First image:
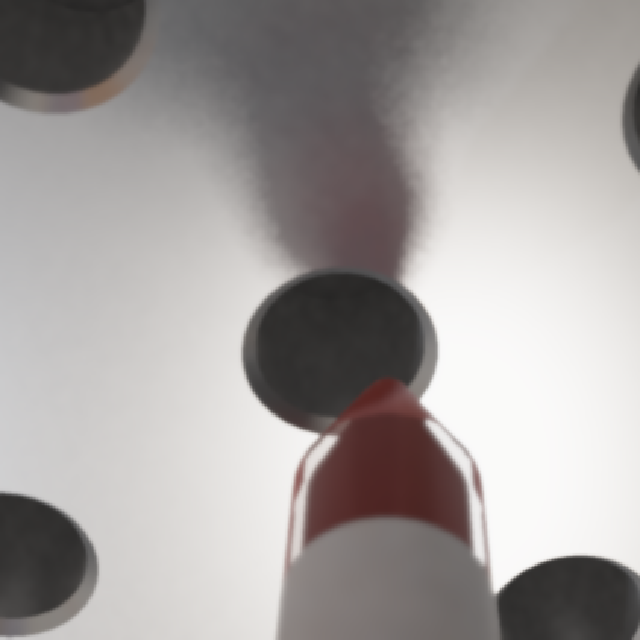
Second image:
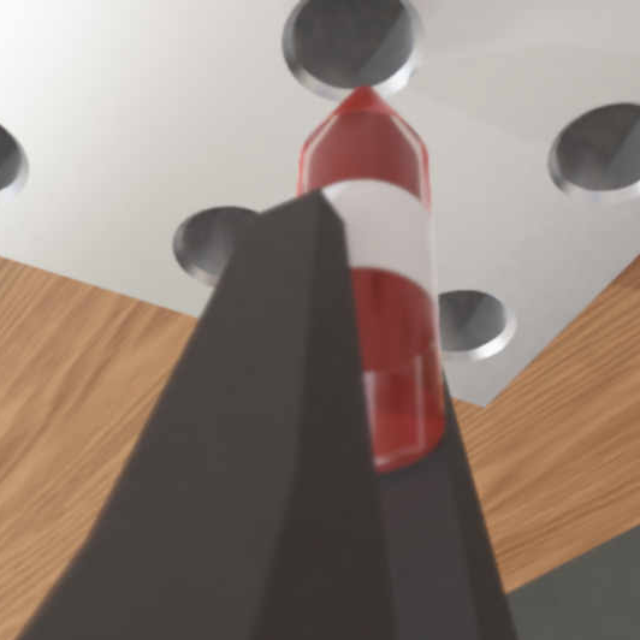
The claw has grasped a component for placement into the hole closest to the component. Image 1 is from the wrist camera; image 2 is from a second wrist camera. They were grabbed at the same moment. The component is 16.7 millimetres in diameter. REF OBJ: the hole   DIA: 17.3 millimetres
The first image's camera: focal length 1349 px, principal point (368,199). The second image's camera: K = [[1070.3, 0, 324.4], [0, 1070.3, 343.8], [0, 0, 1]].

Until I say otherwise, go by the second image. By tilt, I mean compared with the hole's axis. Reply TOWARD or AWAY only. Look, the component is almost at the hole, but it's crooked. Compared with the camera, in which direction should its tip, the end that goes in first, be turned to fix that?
TOWARD
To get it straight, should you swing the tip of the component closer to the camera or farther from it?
closer
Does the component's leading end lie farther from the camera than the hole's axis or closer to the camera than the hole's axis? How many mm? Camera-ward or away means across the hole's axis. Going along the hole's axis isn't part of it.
4 mm farther
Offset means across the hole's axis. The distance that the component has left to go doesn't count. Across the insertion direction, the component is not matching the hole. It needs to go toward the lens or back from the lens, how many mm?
Toward the lens, 4 mm.
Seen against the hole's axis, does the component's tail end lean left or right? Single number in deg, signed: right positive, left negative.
-1
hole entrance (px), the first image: (340,354)
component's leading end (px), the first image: (388,396)
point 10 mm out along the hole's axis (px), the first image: (343,411)
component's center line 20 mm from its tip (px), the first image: (387,531)
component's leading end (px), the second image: (364,98)
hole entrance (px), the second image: (353,44)
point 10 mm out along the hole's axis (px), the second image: (354,88)
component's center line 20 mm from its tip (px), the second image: (363,190)
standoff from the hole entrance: 7 mm
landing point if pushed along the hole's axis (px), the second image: (363,69)
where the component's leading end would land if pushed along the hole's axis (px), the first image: (384,359)
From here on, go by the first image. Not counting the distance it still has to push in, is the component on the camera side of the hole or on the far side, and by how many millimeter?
On the far side, 1 mm.
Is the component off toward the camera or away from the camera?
away from the camera
